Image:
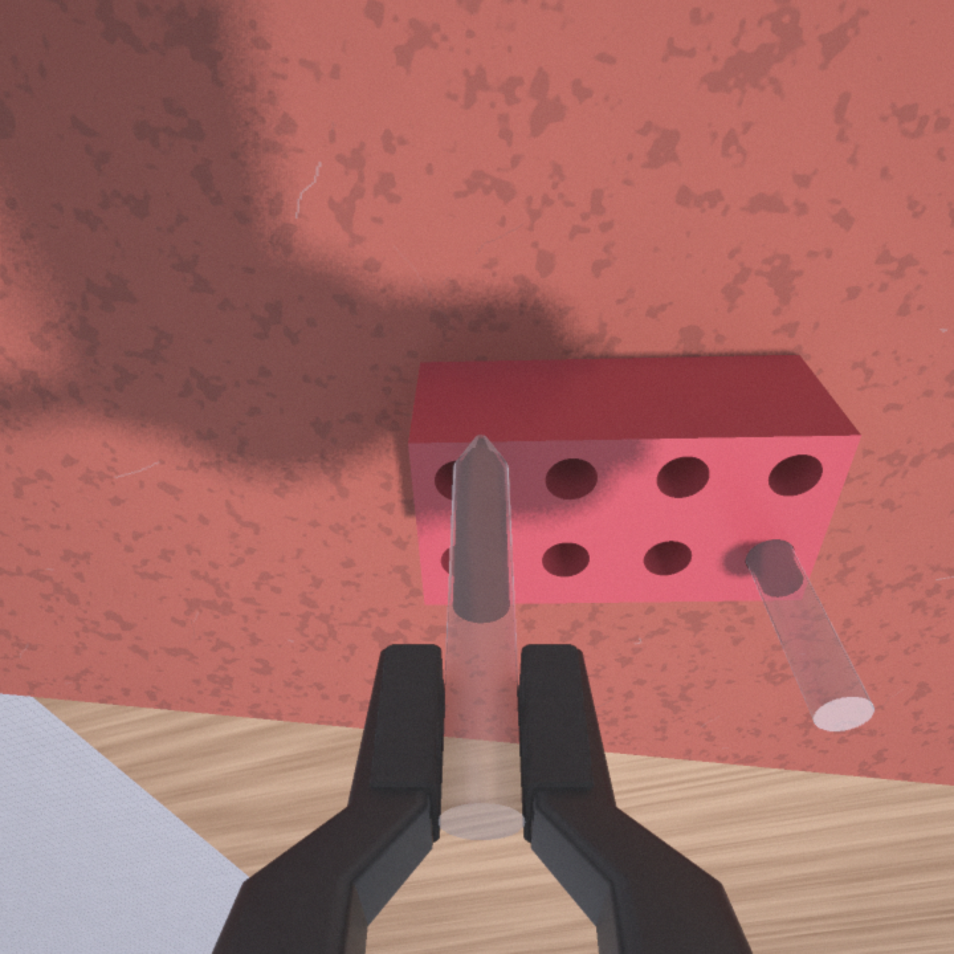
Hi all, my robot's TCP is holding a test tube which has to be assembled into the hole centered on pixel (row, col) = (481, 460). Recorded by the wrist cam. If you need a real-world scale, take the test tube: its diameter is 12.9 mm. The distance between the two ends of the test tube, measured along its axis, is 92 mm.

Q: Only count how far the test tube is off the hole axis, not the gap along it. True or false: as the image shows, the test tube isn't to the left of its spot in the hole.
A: True
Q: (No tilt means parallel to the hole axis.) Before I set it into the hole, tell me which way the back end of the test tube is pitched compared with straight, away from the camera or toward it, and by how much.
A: Away from the camera by 4.1°
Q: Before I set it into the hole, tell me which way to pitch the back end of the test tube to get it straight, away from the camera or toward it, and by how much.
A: Toward the camera by 4.1°
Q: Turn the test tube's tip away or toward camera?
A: away
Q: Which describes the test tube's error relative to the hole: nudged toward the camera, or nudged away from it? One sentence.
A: It's nudged toward the camera.
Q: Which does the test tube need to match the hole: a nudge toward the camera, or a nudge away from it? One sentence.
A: It needs a nudge away from the camera.
